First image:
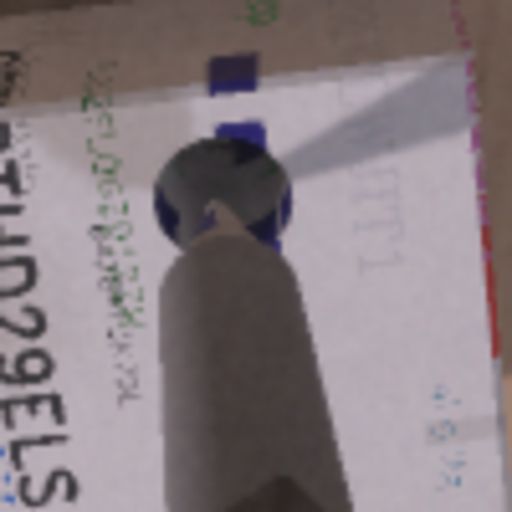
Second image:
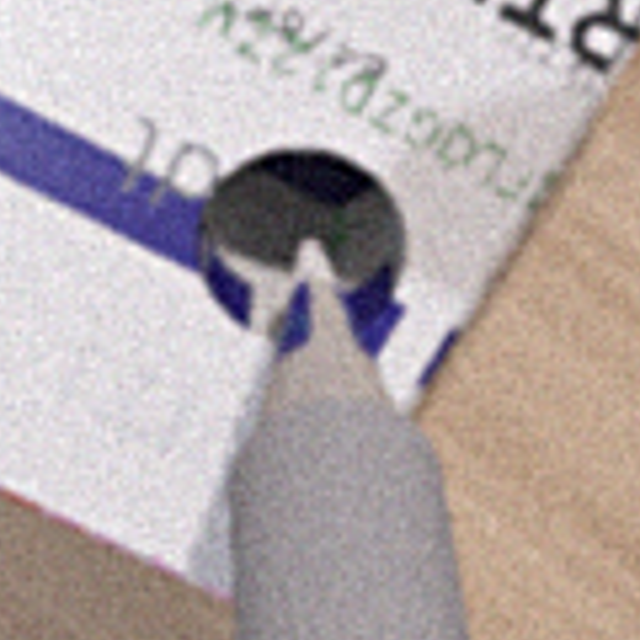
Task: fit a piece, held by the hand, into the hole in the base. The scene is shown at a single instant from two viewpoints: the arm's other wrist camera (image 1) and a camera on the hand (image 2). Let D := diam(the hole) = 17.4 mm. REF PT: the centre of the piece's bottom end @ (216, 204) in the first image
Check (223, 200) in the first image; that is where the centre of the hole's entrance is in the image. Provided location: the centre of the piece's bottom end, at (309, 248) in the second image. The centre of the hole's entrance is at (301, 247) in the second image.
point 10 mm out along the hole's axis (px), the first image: (222, 235)
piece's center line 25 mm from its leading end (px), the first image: (225, 270)
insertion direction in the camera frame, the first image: [-0.03, -0.39, 0.92]
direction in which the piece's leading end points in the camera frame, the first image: [-0.09, -0.27, 0.96]
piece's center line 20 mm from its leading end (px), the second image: (323, 376)
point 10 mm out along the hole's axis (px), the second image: (298, 295)
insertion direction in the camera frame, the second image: [-0.04, -0.50, 0.87]
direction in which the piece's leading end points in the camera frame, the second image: [-0.10, -0.59, 0.80]
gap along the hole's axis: 1.5 mm
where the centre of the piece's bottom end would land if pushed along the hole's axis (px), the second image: (309, 241)
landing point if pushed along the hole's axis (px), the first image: (216, 199)
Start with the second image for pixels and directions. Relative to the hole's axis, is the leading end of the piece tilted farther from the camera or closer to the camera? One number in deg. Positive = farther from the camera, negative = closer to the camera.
-6
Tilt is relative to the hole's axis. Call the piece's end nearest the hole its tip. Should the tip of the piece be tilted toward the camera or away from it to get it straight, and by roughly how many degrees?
Away from the camera, 6°
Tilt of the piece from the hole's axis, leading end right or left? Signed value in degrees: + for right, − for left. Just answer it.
-4
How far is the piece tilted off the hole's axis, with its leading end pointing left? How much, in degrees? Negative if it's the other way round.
4
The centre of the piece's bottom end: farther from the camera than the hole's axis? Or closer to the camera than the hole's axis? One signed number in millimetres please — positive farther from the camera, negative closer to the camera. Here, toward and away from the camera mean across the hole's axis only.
-0.6
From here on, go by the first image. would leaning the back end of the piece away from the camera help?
yes
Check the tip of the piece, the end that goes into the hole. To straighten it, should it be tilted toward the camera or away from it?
Toward the camera
